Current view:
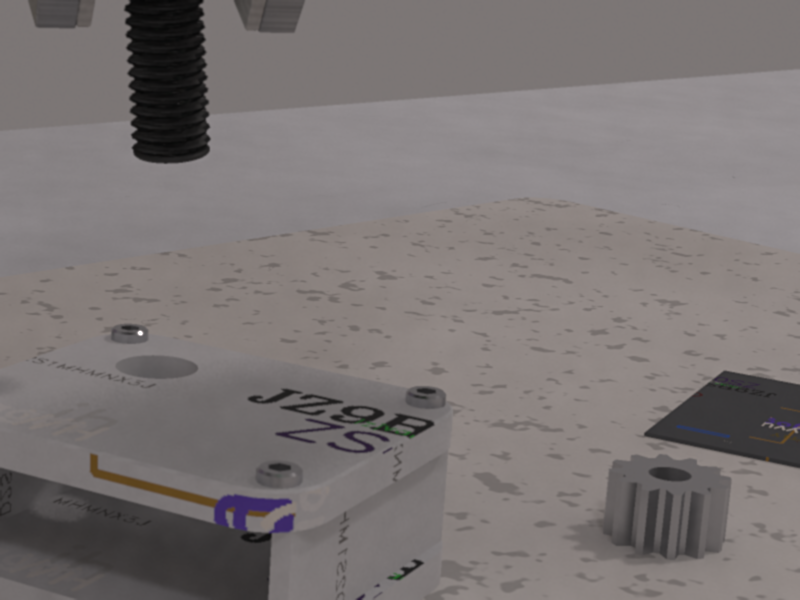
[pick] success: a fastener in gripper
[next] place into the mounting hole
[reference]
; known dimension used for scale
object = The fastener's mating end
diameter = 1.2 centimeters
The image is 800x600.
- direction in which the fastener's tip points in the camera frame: [0.01, 0.93, 0.35]
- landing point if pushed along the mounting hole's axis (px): [163, 375]
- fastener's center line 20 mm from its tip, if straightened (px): [176, 20]
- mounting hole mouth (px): [157, 366]
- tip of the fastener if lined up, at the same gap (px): [164, 148]
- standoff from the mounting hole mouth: 35 mm
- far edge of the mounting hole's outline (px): [157, 355]
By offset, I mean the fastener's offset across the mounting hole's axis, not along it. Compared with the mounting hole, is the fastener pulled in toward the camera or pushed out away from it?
Pulled in
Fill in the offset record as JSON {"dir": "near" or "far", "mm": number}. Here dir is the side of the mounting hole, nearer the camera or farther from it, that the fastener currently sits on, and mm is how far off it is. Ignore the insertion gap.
{"dir": "near", "mm": 4}
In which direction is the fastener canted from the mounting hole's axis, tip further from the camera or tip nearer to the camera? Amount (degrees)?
further, 6°
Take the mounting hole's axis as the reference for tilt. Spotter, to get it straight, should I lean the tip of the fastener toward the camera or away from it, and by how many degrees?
Toward the camera, 6°
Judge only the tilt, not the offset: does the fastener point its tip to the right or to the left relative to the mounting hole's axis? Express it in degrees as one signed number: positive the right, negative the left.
5
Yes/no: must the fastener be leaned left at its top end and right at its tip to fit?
no
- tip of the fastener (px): [171, 153]
